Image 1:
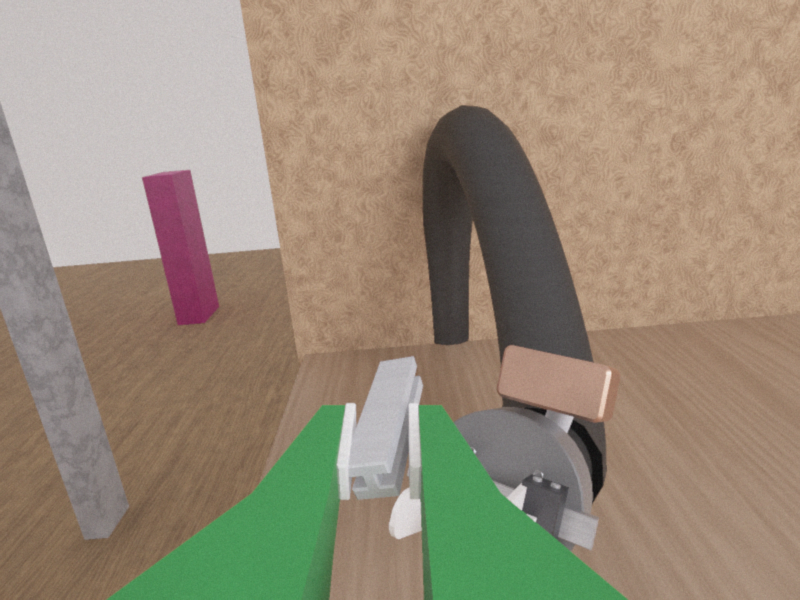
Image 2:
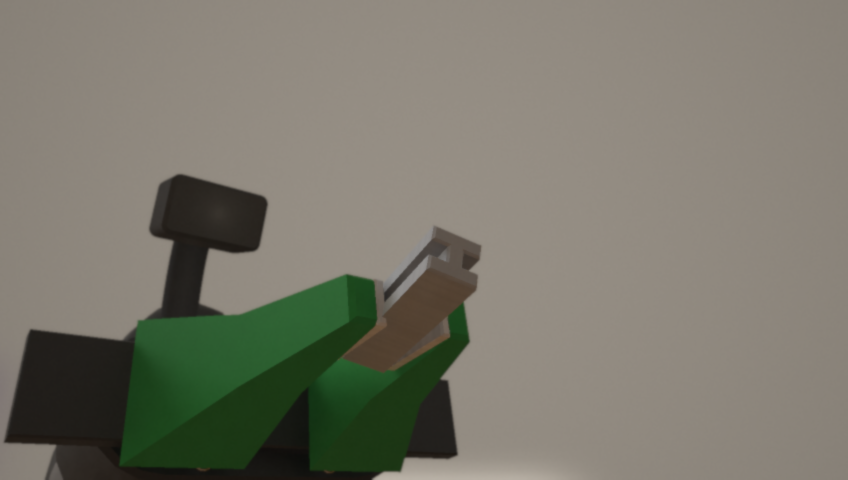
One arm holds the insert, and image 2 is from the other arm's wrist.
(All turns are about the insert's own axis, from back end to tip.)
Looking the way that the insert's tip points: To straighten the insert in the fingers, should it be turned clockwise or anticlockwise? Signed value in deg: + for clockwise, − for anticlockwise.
16
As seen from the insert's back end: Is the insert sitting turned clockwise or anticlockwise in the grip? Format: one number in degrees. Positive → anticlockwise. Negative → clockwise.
16
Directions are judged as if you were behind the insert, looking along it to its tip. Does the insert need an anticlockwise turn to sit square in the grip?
No
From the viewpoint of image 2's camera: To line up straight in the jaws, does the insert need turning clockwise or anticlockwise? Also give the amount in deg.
Anticlockwise, 16°
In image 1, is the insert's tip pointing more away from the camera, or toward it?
Away
